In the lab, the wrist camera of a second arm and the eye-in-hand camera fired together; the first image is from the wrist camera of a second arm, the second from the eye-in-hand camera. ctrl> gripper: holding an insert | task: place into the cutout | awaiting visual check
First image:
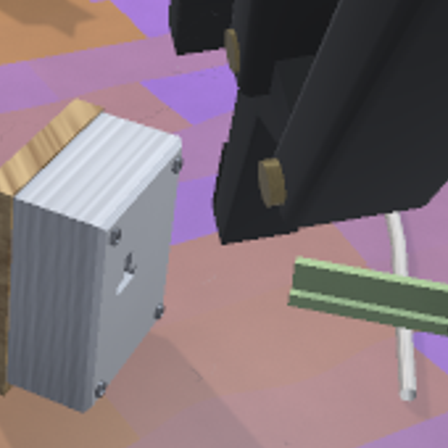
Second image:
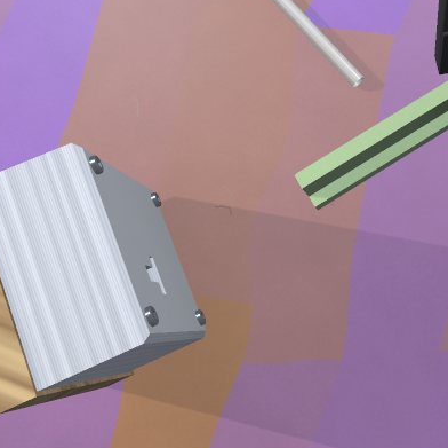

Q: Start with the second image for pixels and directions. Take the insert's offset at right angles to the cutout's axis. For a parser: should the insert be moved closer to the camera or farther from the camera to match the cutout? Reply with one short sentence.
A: It should be moved farther from the camera.

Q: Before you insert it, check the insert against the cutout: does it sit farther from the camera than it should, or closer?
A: Closer

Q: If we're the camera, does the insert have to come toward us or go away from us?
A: away from us

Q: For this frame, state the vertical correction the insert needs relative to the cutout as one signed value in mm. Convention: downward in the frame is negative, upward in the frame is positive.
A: -4.9 mm

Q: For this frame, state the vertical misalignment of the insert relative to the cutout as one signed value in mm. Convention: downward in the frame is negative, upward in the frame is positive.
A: +4.9 mm

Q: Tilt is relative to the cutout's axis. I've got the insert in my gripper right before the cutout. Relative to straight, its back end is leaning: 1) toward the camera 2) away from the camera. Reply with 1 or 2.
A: 1

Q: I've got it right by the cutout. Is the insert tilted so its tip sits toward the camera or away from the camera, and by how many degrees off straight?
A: Tip away from the camera, 4°

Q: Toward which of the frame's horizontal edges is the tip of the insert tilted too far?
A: Toward the bottom edge

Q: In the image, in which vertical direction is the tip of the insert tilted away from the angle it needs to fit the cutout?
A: Down

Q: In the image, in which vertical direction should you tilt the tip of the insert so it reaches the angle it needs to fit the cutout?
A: Up
